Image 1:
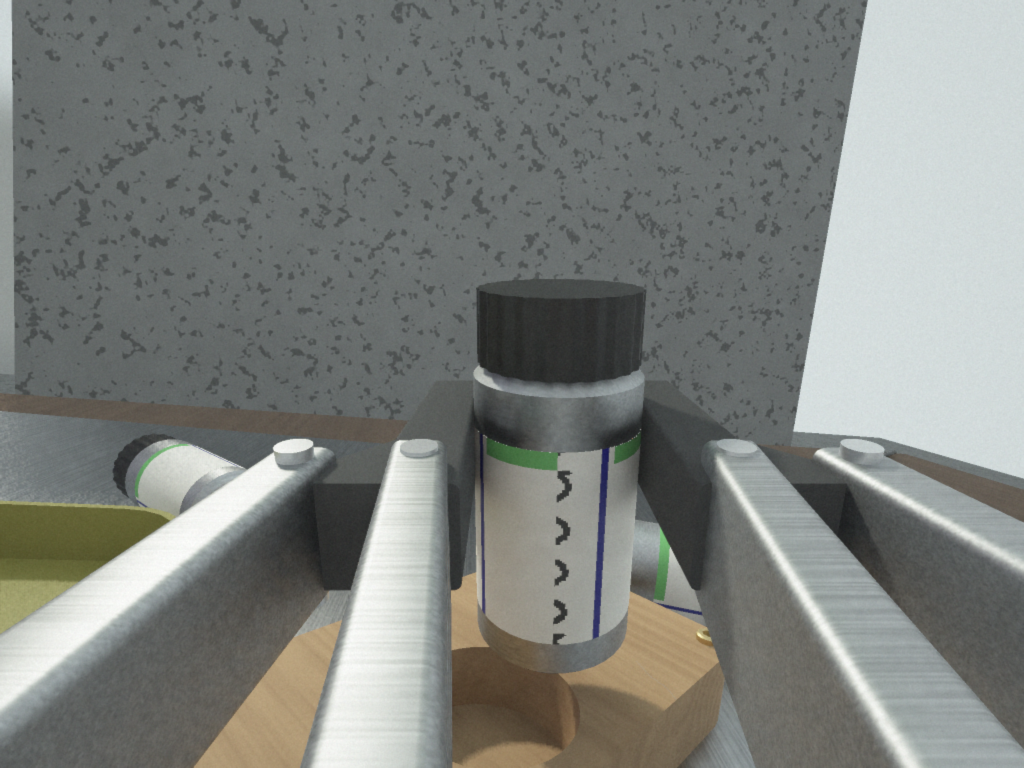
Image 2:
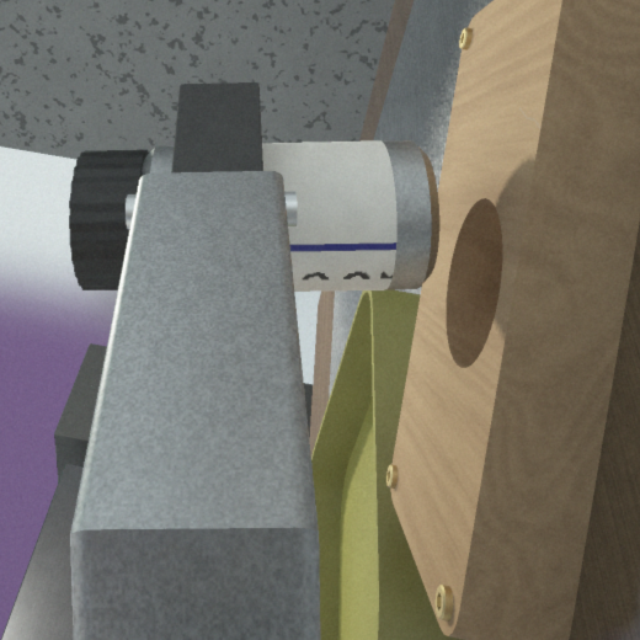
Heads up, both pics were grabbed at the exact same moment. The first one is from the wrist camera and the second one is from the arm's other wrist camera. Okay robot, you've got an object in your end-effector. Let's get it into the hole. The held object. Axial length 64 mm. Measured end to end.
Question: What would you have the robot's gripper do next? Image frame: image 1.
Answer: Tilt the object's back end 5° right and 10° away from the camera, pivoting on its leading end. Move the object 10 mm left and 7 mm towards the camera. Then push it straight in.
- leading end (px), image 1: (551, 625)
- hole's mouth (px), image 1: (490, 699)
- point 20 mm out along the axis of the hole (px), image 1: (502, 597)
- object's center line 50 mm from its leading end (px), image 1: (557, 373)
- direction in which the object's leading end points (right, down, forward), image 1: [0.00, 0.96, 0.29]
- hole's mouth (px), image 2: (471, 281)
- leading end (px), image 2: (422, 214)
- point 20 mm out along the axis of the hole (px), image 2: (368, 263)
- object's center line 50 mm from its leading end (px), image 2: (159, 219)
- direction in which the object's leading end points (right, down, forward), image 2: [1.00, -0.02, -0.02]
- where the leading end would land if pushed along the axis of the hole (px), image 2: (486, 225)
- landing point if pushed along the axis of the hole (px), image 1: (544, 683)
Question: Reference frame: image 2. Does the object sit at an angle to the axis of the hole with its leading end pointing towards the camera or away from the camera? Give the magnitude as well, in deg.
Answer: away, 1°
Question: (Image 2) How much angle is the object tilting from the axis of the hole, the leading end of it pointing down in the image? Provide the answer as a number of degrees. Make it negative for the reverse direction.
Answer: -11
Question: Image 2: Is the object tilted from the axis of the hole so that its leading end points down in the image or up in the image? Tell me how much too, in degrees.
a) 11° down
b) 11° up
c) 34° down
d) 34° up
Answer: b
